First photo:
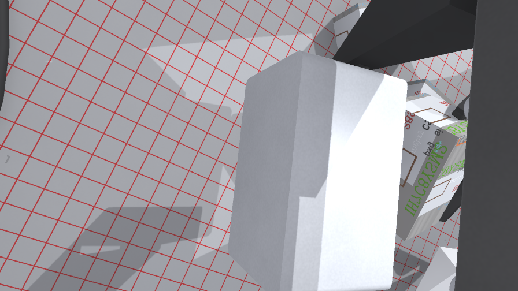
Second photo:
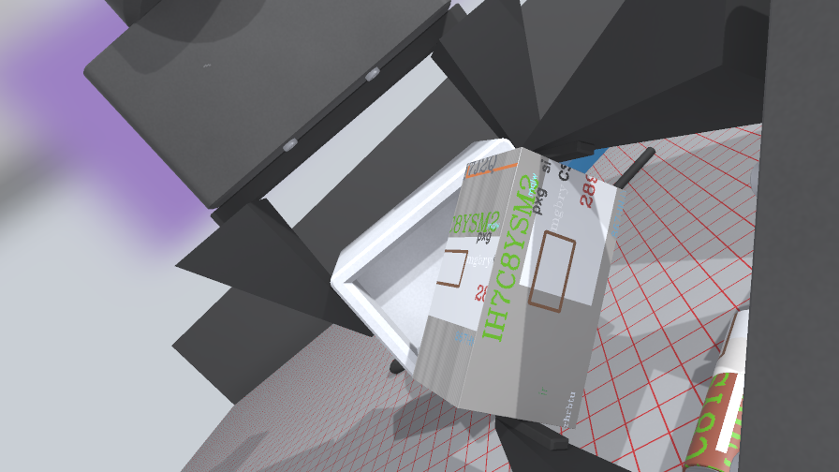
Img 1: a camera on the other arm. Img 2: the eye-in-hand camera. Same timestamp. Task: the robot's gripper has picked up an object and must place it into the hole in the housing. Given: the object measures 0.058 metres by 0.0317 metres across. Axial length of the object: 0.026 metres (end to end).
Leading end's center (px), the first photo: [397, 174]
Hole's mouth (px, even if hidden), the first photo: [355, 179]
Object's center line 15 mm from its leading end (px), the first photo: [418, 165]
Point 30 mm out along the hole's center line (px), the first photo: [408, 184]
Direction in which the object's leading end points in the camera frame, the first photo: [-0.86, 0.22, -0.46]
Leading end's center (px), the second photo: [490, 282]
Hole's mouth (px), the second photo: [458, 264]
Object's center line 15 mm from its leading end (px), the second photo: [522, 287]
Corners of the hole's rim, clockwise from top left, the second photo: [351, 284], [499, 162], [562, 245], [419, 360]
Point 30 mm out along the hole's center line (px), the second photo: [476, 288]
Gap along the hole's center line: 25.9 mm
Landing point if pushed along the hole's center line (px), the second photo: [472, 262]
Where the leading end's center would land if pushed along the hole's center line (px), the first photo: [352, 169]
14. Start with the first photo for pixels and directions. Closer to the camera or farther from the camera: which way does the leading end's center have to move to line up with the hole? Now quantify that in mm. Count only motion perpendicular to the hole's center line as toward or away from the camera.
2.6 mm closer
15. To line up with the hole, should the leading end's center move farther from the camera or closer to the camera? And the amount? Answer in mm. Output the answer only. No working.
2.6 mm closer
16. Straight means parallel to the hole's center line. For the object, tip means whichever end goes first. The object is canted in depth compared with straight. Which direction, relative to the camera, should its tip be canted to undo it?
Away from the camera
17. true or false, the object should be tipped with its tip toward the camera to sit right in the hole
false
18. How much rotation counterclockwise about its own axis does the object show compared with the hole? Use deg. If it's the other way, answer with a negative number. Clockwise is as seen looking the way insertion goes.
33
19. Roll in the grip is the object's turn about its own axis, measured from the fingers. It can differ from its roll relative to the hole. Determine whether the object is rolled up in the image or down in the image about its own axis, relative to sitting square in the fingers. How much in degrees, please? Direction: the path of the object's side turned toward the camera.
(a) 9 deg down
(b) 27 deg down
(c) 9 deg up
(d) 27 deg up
c
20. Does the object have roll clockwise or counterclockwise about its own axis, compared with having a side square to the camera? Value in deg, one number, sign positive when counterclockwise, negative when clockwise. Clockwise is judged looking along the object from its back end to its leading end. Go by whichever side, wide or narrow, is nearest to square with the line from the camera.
-35
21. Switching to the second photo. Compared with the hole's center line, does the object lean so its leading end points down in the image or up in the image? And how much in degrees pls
9 deg down
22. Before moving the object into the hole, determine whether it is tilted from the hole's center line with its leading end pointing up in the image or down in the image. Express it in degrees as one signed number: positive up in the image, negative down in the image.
-9
